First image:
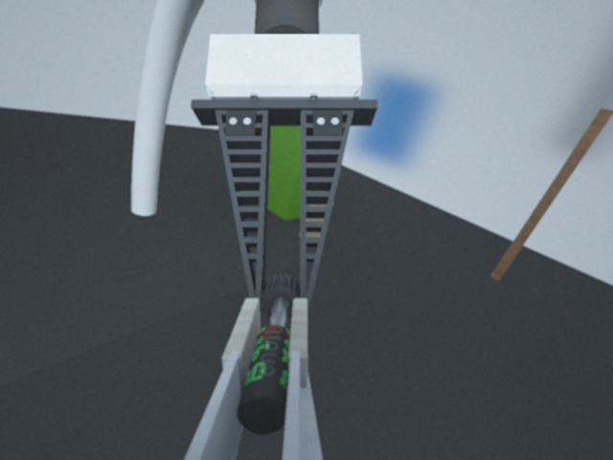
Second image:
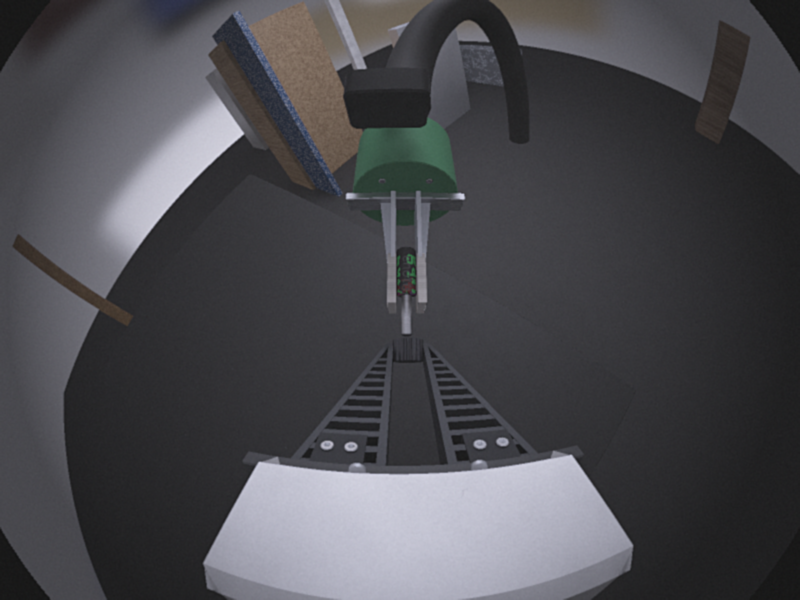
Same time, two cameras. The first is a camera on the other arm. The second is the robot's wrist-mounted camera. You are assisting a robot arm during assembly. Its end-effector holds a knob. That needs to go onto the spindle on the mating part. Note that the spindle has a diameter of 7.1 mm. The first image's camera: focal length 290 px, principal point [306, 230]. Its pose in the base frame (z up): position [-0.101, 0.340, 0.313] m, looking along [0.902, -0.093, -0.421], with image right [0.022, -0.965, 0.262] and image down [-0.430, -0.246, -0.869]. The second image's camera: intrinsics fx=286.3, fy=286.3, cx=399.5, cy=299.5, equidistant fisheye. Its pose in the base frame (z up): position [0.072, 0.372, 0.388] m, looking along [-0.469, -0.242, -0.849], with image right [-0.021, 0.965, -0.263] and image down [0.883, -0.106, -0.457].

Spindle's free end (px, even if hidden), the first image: [280, 302]
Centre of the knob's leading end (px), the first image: [280, 303]
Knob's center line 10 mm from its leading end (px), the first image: [281, 293]
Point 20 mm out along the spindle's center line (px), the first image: [284, 283]
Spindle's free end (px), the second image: [406, 335]
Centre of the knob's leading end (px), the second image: [408, 340]
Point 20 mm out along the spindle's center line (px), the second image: [407, 366]
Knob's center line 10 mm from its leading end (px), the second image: [408, 355]
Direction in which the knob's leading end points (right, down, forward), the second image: [0.00, -0.95, 0.31]
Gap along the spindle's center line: 2.8 mm
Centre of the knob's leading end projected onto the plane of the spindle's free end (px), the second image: [408, 336]
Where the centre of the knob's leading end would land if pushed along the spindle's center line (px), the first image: [279, 306]
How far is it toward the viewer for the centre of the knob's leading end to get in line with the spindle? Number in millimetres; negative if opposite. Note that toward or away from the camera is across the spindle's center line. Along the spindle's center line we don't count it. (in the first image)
2.2
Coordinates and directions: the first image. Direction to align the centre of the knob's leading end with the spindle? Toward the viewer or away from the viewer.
Toward
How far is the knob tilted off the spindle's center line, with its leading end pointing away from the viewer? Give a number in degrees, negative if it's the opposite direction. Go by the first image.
0
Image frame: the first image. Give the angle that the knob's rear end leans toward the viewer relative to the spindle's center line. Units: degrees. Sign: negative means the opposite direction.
0
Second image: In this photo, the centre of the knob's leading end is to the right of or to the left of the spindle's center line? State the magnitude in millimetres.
0.7 mm right
